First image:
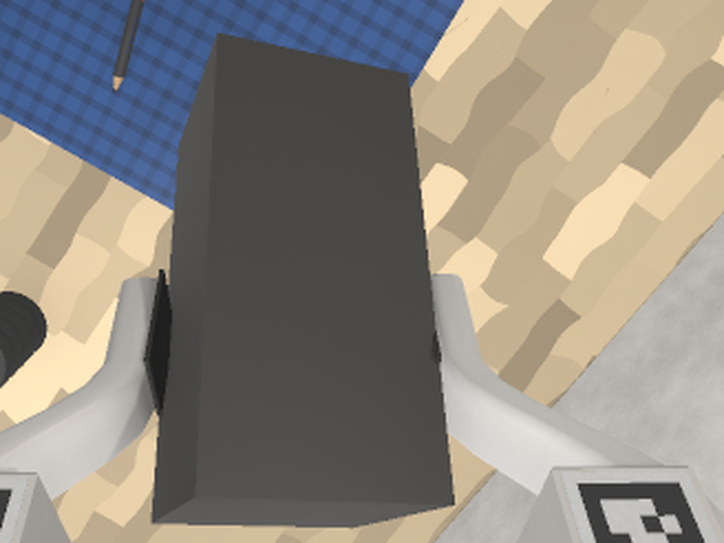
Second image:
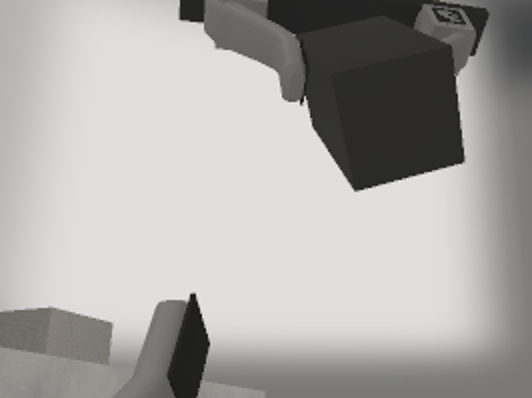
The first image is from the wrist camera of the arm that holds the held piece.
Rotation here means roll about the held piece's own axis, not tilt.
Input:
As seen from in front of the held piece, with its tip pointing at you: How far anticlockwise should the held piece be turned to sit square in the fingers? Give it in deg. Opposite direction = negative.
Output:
-18.7

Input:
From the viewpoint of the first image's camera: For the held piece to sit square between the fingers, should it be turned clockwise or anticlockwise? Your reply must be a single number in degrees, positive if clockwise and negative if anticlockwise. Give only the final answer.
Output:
-18.7

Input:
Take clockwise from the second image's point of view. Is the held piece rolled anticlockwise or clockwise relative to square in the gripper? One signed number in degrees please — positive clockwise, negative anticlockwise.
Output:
-18.7

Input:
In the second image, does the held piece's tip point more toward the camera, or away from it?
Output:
Toward
